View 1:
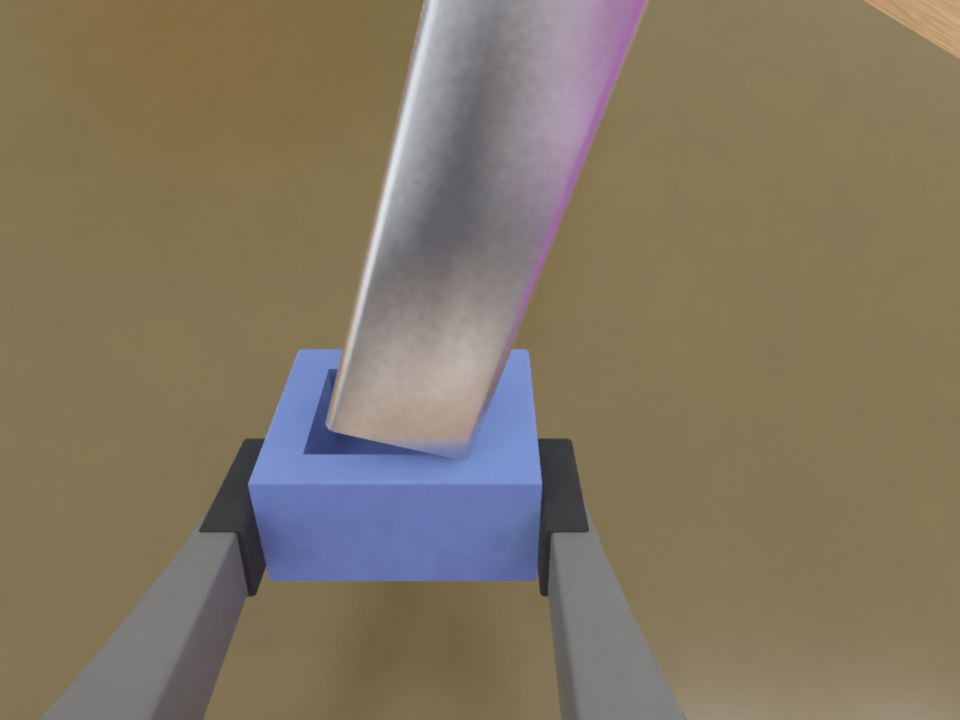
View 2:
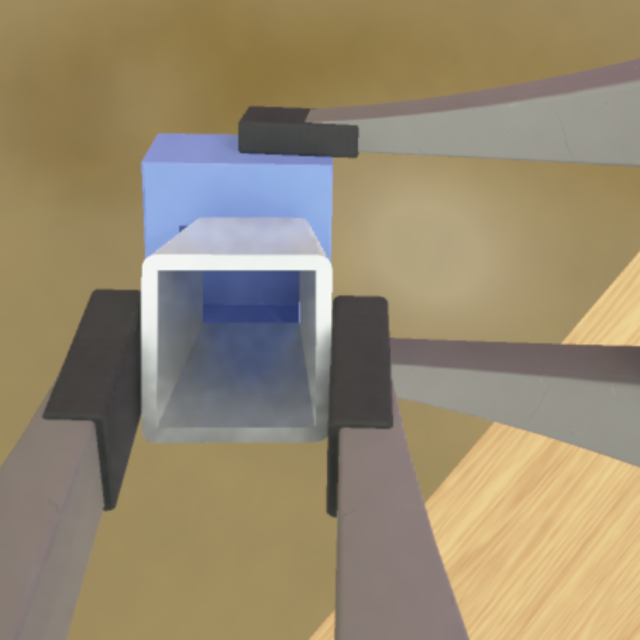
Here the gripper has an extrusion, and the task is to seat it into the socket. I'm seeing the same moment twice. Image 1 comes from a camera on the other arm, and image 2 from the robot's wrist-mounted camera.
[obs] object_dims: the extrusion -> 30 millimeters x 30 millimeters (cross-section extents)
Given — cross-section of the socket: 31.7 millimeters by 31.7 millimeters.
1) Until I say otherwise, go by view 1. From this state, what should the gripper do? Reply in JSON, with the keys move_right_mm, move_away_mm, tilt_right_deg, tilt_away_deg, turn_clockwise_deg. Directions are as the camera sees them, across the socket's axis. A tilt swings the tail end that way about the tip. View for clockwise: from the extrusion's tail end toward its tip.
{"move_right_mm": -3.9, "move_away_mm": 4.0, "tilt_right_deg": -16, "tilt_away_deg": 5, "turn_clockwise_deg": 0}
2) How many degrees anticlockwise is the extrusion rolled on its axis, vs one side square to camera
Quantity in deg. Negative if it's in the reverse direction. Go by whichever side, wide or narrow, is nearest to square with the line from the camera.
6
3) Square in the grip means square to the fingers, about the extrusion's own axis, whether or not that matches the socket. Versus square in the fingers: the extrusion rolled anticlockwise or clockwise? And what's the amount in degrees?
1° anticlockwise
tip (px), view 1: (404, 399)
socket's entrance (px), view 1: (387, 408)
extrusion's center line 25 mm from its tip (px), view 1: (433, 304)
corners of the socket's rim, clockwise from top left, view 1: (328, 368), (459, 368), (456, 454), (302, 454)
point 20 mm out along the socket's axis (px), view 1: (381, 331)
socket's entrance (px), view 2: (240, 282)
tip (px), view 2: (251, 274)
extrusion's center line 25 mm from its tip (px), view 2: (249, 286)
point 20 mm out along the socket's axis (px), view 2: (233, 314)
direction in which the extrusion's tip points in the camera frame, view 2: [-0.06, -0.03, 1.00]
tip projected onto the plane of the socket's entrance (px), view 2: (252, 267)
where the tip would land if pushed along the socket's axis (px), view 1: (405, 417)
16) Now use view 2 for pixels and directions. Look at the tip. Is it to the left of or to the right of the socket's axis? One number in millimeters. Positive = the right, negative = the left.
2.6
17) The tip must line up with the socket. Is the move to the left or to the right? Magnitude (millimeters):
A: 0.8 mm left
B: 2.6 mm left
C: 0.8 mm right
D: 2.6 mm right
B
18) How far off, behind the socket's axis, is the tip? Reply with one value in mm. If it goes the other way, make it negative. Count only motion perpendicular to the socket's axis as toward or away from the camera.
-4.9
